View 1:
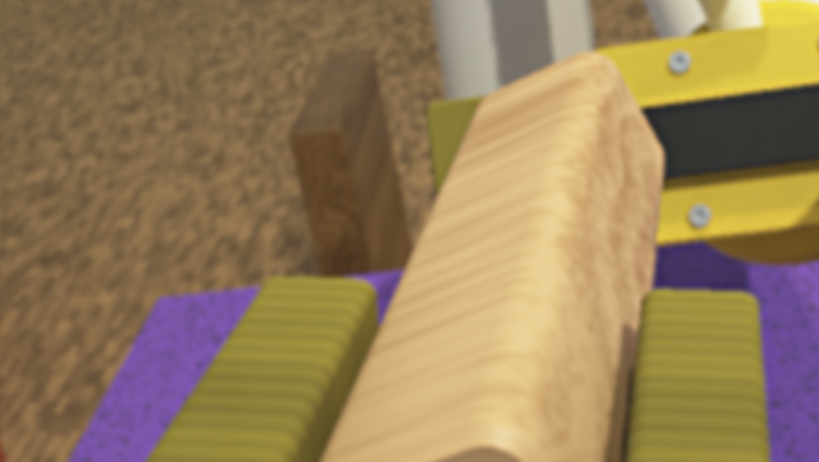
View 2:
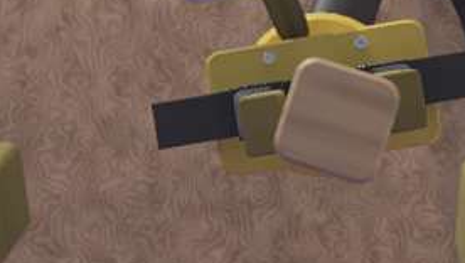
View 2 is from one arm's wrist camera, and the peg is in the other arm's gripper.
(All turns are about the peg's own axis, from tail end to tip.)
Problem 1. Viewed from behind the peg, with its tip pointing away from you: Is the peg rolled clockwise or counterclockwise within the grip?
counterclockwise

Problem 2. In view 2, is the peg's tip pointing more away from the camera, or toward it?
toward

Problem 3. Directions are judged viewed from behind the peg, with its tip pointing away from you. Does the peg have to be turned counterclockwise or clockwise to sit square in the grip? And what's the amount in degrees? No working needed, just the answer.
27.2° clockwise

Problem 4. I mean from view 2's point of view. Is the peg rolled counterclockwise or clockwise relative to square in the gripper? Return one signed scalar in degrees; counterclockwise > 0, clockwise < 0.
-27.2
